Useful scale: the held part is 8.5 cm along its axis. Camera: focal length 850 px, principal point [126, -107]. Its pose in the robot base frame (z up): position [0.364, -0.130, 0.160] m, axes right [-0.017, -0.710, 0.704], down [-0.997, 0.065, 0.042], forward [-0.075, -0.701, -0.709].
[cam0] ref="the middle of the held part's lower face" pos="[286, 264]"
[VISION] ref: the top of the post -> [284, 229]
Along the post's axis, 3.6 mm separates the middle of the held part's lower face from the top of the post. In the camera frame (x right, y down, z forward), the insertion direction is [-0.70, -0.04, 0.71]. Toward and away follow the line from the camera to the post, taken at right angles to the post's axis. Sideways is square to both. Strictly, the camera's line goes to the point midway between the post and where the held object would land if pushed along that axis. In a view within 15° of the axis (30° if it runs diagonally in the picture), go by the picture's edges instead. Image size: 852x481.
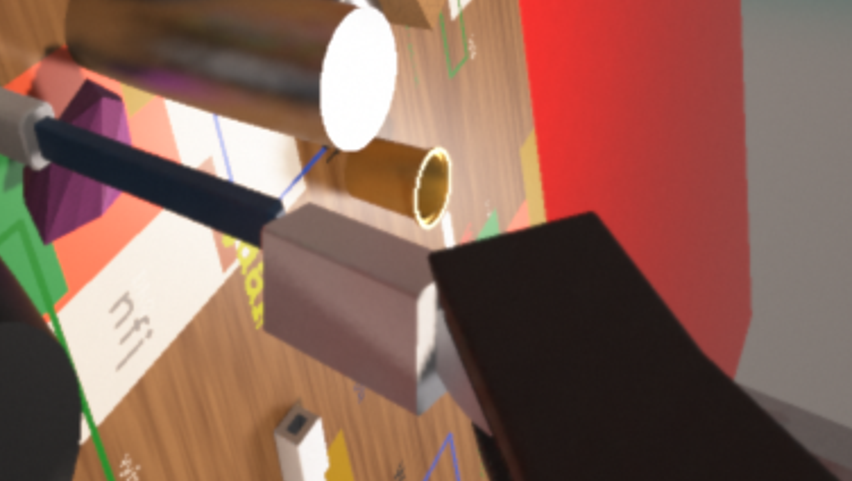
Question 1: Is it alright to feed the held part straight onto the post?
Not yet. Tilt the held part's back end 2° further from the camera, pivoting on its leading end. Roll it 15° anticlockwise, as seen from its back end. Shift the held part 4 mm toward the top of the picture and 3 mm further from the camera. Then slide it straight on.
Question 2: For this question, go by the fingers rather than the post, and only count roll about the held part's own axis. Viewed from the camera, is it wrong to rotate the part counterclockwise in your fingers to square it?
No
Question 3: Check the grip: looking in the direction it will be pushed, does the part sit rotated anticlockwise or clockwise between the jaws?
It sits rotated clockwise between the jaws.
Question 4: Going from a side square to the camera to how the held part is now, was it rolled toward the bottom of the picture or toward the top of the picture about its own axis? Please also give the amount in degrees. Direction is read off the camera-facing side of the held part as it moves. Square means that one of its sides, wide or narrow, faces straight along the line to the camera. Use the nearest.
down, 34°
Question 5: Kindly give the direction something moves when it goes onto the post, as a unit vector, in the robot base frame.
[0.00, 0.00, -1.00]
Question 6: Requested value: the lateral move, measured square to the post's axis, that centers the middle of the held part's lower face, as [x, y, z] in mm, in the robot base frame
[2.3, -4.6, 0.0]
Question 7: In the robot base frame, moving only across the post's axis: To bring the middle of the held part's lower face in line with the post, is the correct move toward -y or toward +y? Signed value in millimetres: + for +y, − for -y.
-5
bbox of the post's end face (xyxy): [276, 206, 291, 252]
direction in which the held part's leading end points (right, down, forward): [-0.67, -0.05, 0.74]
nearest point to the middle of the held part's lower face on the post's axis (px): [304, 237]
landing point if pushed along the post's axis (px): [265, 255]
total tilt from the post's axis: 3°
